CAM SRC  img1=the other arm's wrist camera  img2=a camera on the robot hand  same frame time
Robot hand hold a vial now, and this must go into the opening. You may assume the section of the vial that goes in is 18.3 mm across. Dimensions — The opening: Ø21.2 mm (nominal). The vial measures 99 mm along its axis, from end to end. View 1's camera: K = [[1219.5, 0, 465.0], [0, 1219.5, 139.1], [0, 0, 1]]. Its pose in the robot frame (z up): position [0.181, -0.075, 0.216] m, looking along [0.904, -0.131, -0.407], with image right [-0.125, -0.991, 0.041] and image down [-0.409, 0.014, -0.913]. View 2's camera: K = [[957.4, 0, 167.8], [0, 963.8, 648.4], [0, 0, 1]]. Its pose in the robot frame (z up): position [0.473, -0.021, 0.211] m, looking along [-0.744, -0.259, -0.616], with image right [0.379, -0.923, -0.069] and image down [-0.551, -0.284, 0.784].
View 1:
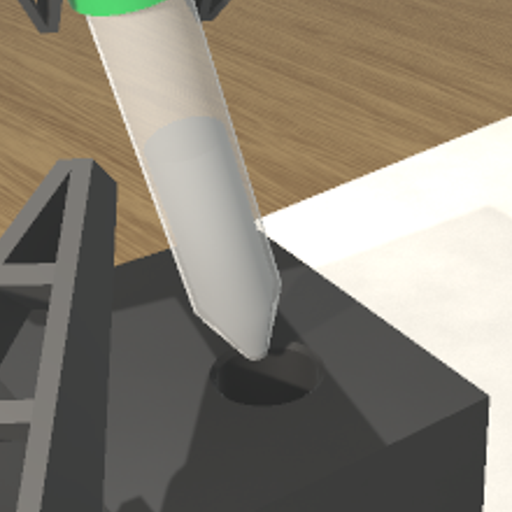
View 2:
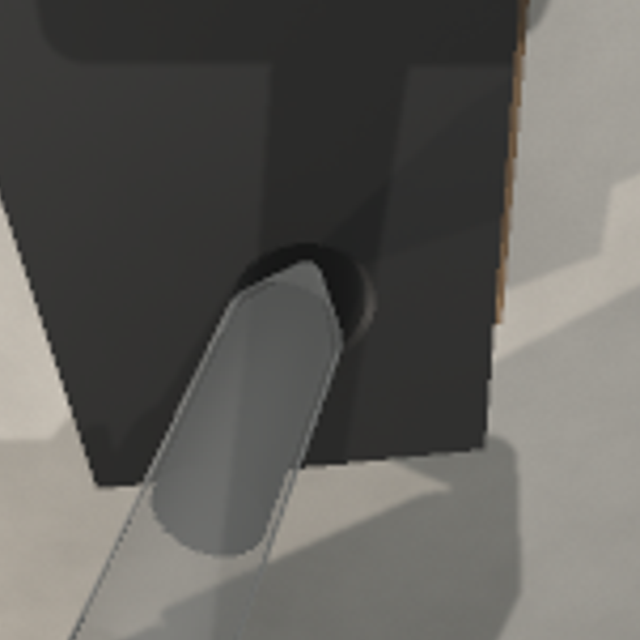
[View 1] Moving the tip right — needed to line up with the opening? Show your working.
Tip at (256, 352), opening at (267, 371)
Gap along the axis ≈ 0.7 mm
Pushed straight in, it lands at (257, 355)
Its miss has a component of 10.2 px left
Scale that way ≈ 4.85 px/mm
Offset = 10.2 / 4.85 = 2.1 mm
Answer: Yes
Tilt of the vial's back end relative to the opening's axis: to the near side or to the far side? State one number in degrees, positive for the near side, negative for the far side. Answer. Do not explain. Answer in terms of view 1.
7
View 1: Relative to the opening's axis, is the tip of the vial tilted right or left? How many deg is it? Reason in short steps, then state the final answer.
Tip at (256, 352)
50 mm back along its center line: (191, 159)
If it were straight, that would be at (249, 136)
The difference has a component of 58.0 px left
At about 5.32 px/mm, that's 58.0 / 5.32 = 10.9 mm
Its back end leans asin(10.9 / 50) = 13° that way, so its tip points right
Answer: Right, 13 degrees
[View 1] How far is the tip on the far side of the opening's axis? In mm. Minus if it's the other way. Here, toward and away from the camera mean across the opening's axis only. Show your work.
View 1: tip at (256, 352), opening at (267, 371)
View 2: tip at (306, 275), opening at (302, 308)
Let g be the gap along the axis, d the offset away from view 1's camera, and s the offset to the right in view 1
s ≈ -2.1 mm
In view 1 it looks 4.0 mm out along the axis: 0.82 g + 0.57 d = 4.0
In view 2 it looks -4.9 mm out along the axis: 0.54 g - 0.75 d + 0.39 s = -4.9
Solving: g = 0.7 mm, d = 6.0 mm
Answer: 6.0
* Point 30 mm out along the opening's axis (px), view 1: (264, 244)
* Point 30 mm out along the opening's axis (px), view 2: (305, 425)
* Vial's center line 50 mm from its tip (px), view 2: (218, 489)
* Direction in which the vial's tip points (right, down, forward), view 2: [0.31, -0.77, 0.55]
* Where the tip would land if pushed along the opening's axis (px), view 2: (306, 272)
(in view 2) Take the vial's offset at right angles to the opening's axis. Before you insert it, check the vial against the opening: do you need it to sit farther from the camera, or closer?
Farther
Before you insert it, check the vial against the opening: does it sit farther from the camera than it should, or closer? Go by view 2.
Closer
